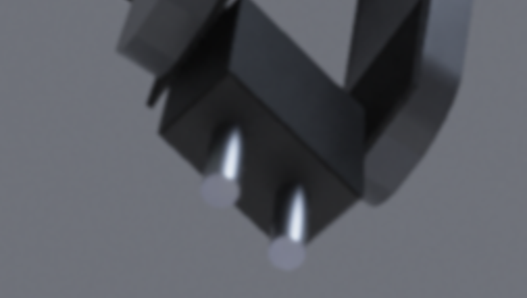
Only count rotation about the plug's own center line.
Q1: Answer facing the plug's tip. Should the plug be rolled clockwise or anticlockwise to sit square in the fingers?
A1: Anticlockwise
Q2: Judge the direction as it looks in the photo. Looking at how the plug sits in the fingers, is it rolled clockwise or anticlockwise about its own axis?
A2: Clockwise
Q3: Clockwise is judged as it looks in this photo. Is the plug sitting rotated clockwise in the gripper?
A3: Yes
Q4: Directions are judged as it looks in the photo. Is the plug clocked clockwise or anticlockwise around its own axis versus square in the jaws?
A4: Clockwise
